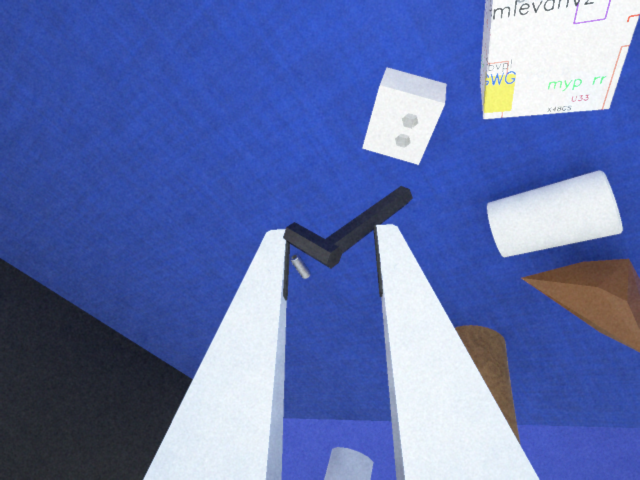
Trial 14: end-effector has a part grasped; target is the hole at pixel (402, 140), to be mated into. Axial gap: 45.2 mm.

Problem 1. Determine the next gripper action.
Tilt the part's tail end 28° to the right and 5° away from the viewer, pivoting on its tip. Turn it 14° clockwise, as seen from its tail end. Move the part 5 mm to the left and 3 mm away from the viewer. Then push it straight in.

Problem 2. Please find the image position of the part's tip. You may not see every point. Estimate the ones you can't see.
x=405, y=194

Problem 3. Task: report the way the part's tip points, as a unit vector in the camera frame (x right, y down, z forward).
[0.68, -0.48, 0.56]

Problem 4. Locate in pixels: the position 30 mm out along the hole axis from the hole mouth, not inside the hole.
x=395, y=175

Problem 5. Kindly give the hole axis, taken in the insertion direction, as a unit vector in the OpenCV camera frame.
[0.26, -0.70, 0.67]

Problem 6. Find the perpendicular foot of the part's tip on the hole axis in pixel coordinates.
x=390, y=197

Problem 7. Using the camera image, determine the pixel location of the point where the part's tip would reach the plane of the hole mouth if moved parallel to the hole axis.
x=415, y=137

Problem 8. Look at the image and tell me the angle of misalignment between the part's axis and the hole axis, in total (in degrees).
28
